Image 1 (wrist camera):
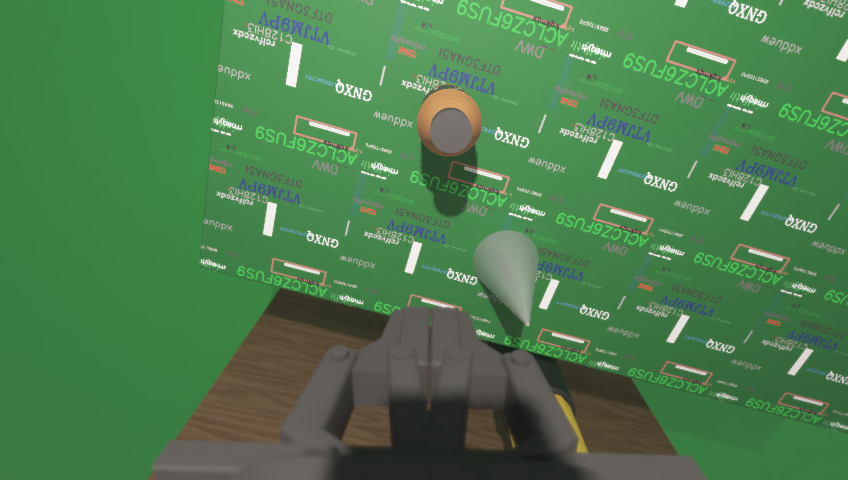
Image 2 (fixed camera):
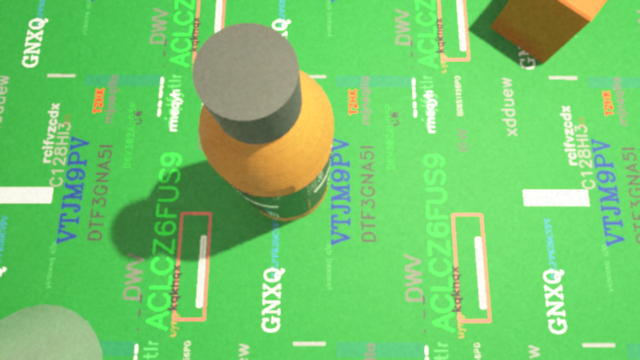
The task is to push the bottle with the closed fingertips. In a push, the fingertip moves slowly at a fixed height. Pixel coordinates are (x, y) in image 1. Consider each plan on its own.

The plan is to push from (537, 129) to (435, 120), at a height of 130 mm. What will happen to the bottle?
It starts to tip over.

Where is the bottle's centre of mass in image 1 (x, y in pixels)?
(448, 118)

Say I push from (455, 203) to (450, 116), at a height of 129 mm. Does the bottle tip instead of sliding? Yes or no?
Yes
